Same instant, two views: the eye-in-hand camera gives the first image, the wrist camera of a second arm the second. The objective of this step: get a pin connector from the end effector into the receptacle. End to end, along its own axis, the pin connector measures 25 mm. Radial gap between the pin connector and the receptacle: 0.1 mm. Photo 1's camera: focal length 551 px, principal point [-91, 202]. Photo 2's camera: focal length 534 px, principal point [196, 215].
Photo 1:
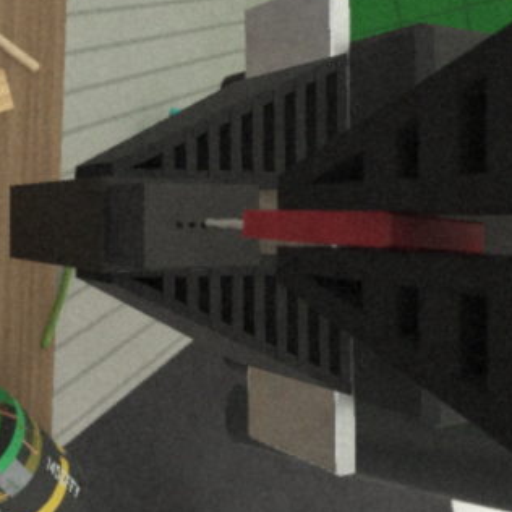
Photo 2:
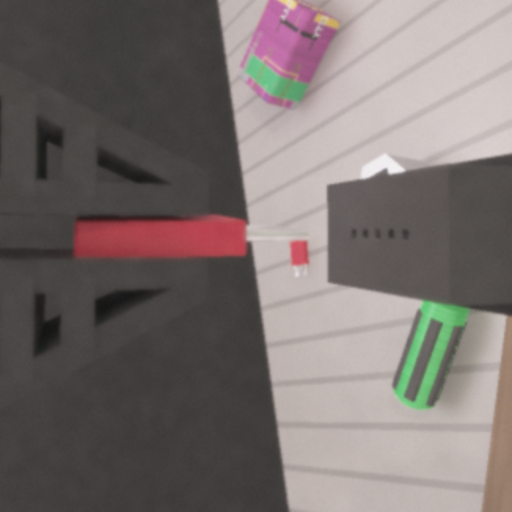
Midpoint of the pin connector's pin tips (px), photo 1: [236, 225]
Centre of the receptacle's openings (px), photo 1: [204, 225]
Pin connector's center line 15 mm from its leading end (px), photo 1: [341, 230]
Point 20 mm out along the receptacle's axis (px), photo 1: [329, 227]
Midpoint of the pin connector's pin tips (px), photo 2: [289, 231]
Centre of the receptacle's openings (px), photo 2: [376, 233]
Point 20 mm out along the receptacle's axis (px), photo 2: [211, 232]
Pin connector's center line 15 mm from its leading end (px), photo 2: [163, 233]
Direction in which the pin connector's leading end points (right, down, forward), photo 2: [0.98, -0.01, 0.21]
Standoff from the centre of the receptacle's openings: 9.4 mm
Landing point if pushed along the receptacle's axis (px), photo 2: [359, 232]
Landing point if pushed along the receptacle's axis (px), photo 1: [186, 224]
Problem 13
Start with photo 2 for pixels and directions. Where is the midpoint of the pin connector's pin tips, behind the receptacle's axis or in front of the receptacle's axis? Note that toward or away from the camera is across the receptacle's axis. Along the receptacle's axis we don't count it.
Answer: Behind
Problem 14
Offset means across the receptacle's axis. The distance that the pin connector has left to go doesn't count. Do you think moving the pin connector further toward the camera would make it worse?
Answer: No
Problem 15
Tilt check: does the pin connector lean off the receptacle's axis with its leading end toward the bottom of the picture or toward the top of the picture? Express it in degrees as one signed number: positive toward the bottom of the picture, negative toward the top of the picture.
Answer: -1
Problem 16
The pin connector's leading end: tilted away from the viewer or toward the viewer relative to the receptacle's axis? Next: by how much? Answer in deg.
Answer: 2° toward
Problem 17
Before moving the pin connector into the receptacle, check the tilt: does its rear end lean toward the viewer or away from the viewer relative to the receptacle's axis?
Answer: Away
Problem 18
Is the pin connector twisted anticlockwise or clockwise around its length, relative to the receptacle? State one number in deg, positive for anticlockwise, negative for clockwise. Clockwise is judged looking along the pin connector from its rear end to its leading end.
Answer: -4
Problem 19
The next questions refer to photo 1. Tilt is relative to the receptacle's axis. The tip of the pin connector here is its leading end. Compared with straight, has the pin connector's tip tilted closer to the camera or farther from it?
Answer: Farther from the camera.
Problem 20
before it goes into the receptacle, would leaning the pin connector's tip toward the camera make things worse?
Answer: no
